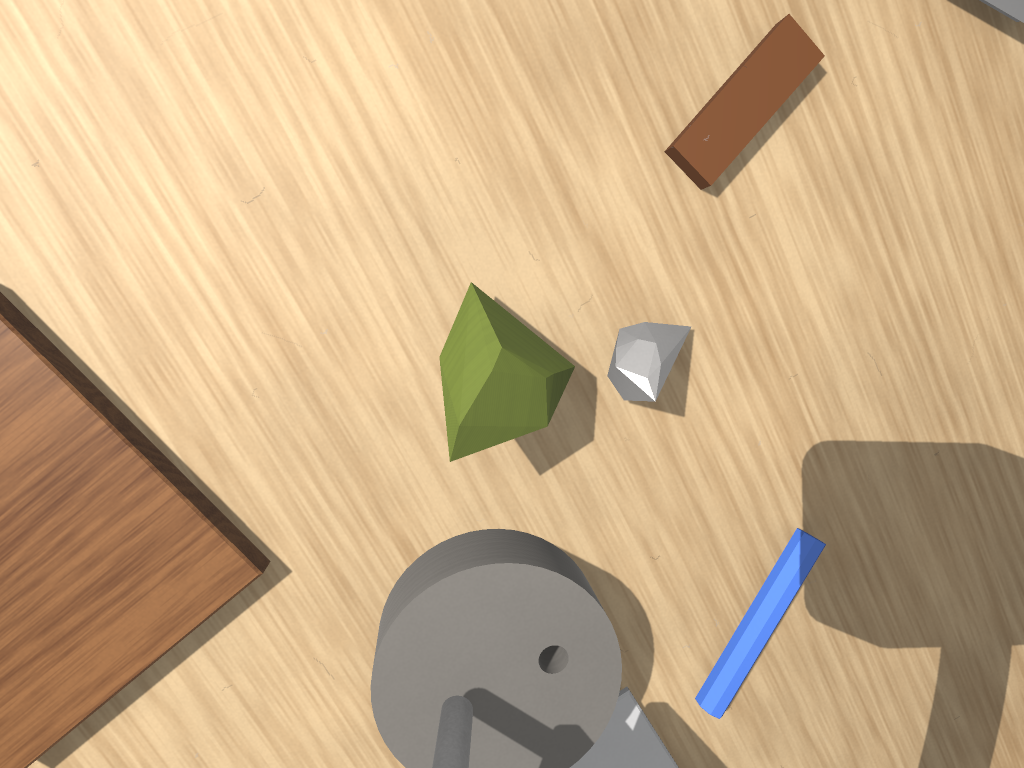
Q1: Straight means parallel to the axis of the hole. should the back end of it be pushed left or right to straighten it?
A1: right
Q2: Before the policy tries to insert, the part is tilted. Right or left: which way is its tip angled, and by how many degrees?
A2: Right, 6.9 degrees
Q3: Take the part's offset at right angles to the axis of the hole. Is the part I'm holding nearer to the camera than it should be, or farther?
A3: It's farther than it should be.
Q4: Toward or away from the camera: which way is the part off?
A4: Away from the camera
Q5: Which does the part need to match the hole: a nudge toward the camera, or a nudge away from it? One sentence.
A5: It needs a nudge toward the camera.
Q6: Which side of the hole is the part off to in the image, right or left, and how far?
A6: Left, 23 mm
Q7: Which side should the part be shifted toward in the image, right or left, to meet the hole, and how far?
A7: Right, 23 mm
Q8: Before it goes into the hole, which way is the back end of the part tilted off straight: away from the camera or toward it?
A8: The back end is tilted 2.2° toward the camera.
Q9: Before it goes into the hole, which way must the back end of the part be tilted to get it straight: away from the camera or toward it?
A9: The back end must be tilted 2.2° away from the camera.
